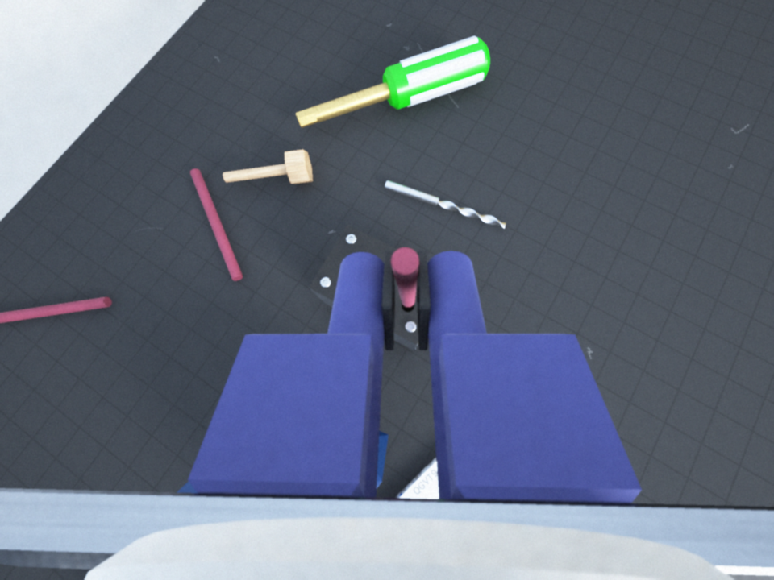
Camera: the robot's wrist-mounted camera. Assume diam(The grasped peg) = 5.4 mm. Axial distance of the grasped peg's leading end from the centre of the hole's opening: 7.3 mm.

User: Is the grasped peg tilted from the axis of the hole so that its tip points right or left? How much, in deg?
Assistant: right, 1 deg
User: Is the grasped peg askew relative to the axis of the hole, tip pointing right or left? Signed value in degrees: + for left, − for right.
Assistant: -1
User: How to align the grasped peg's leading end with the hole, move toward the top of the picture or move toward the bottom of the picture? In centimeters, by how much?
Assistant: down, 0.06 cm
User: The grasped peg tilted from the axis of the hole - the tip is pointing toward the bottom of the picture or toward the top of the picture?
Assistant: up
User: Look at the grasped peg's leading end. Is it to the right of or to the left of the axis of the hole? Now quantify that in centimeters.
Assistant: 0.00 cm
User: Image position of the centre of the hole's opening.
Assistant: (408,305)
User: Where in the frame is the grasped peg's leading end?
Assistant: (408,300)
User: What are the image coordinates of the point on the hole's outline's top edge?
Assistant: (407,299)
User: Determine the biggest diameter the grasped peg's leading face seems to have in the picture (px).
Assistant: 13 px
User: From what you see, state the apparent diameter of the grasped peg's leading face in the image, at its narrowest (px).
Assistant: 13 px
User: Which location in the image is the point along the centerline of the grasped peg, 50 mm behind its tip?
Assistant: (406,280)
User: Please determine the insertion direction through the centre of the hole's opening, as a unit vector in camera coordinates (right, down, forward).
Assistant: [0.05, 0.24, 0.97]
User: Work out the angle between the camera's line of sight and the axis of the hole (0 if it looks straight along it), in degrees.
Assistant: 12 deg
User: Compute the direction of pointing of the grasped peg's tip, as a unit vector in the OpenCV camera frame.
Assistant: [0.07, 0.13, 0.99]
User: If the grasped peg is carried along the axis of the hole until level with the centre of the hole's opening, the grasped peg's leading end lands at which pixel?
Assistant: (408,304)
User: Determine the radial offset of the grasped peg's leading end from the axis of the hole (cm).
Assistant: 0.06 cm
